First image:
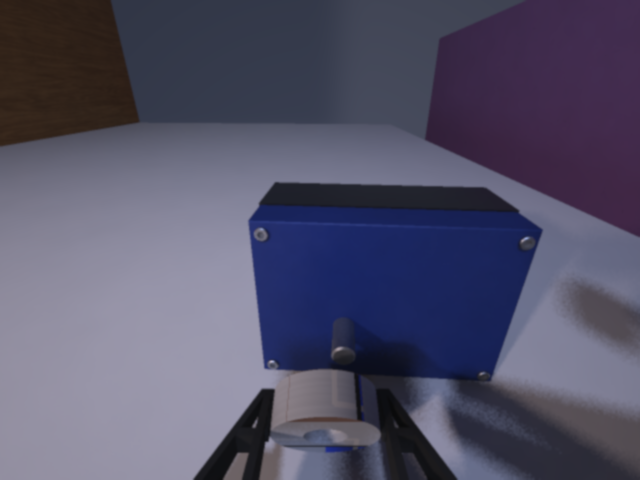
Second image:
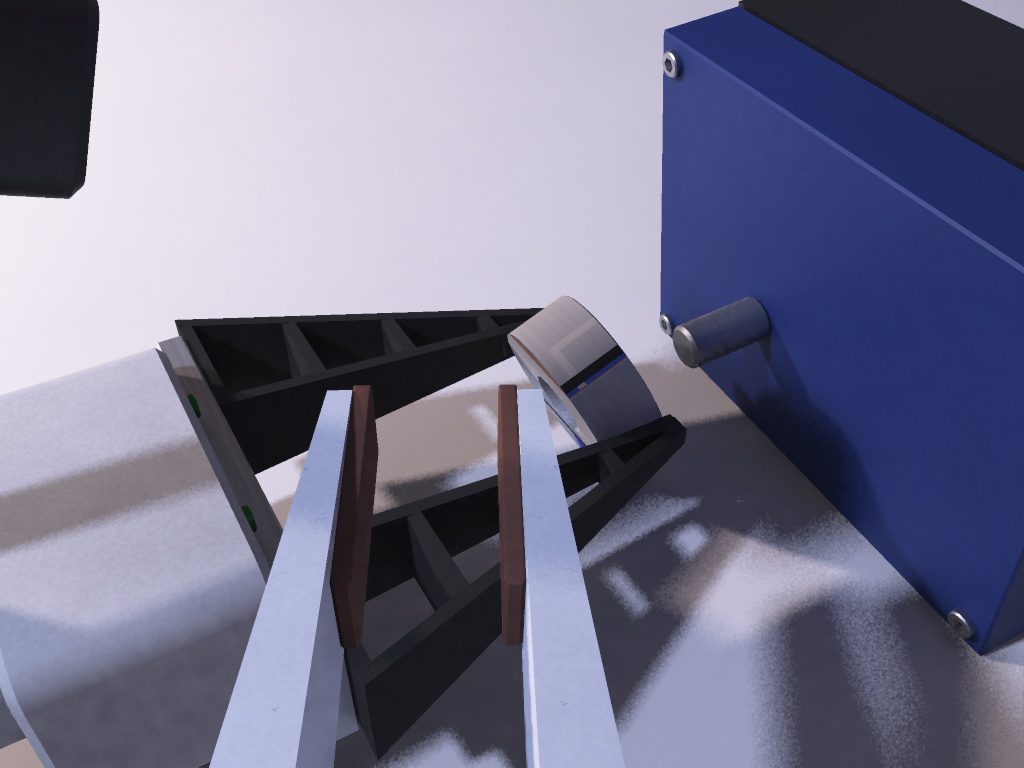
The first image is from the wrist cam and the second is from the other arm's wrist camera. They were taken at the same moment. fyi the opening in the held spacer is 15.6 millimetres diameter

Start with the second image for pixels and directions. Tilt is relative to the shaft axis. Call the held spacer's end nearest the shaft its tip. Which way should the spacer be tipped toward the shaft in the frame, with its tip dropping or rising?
dropping

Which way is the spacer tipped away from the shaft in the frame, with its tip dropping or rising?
rising

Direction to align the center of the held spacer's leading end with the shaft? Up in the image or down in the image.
down

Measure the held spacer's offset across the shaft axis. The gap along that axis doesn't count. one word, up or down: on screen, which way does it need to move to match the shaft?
down

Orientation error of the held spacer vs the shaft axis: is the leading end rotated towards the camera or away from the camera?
towards

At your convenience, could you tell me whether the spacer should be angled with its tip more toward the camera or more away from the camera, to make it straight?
Away

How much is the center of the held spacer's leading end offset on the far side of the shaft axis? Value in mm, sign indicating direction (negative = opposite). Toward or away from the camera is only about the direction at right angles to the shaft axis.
+7

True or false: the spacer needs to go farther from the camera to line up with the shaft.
False
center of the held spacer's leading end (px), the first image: (325, 391)
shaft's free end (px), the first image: (343, 357)
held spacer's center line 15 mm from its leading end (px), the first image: (325, 435)
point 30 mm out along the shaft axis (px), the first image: (342, 426)
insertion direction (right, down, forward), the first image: [0.06, -0.43, 0.90]
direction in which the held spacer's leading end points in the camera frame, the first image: [0.00, -0.66, 0.75]
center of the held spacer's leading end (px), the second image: (611, 364)
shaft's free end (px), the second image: (683, 348)
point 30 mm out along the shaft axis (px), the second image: (566, 397)
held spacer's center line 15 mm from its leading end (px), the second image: (559, 403)
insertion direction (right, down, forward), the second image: [0.89, -0.37, 0.27]
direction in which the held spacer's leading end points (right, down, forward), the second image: [0.81, -0.58, 0.11]
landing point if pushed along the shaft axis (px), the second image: (666, 341)
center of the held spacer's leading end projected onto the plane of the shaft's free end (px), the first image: (327, 362)

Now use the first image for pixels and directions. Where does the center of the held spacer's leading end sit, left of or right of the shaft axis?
left

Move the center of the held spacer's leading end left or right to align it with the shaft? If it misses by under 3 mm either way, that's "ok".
right
